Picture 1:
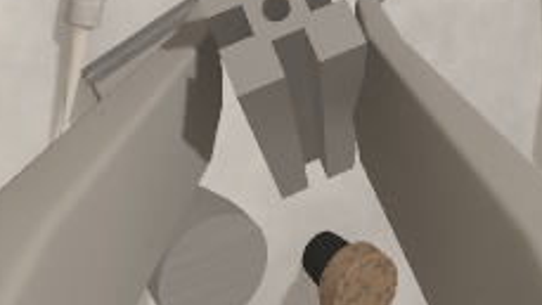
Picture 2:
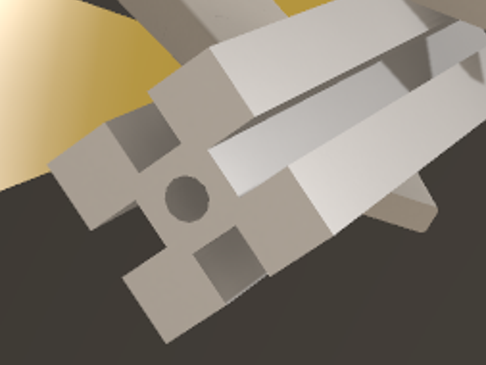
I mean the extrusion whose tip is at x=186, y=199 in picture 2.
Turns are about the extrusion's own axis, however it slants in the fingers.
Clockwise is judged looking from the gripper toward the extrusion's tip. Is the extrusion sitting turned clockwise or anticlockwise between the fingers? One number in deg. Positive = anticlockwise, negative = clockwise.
23
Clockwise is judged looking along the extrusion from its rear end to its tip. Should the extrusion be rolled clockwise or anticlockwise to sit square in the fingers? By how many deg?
clockwise, 23°
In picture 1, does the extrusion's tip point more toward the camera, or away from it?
away
